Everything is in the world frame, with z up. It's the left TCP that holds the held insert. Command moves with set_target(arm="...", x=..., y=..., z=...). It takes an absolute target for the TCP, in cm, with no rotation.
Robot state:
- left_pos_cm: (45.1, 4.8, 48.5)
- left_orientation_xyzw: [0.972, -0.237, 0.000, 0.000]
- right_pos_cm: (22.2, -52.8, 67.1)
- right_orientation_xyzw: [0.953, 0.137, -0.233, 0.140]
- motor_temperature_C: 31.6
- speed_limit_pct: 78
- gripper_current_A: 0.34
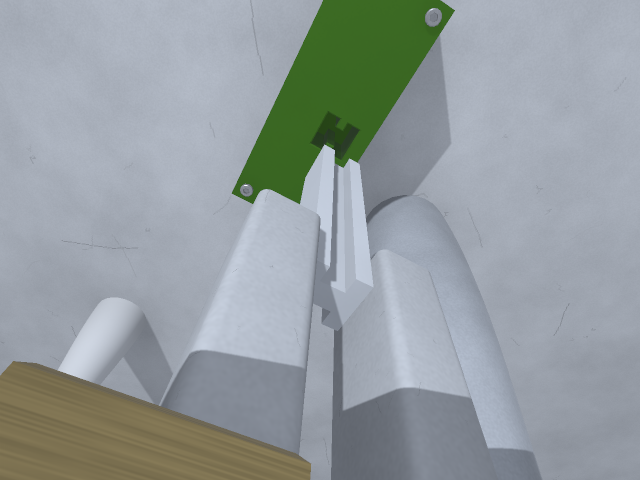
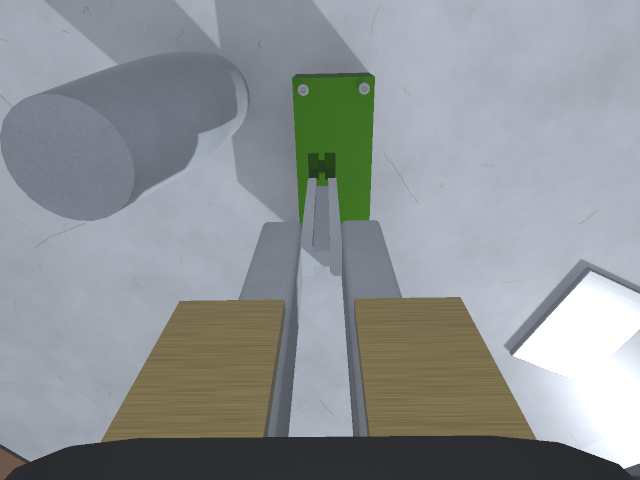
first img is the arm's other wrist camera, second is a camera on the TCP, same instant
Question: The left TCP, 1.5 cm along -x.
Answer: set_target(arm="left", x=43.6, y=4.8, z=48.5)
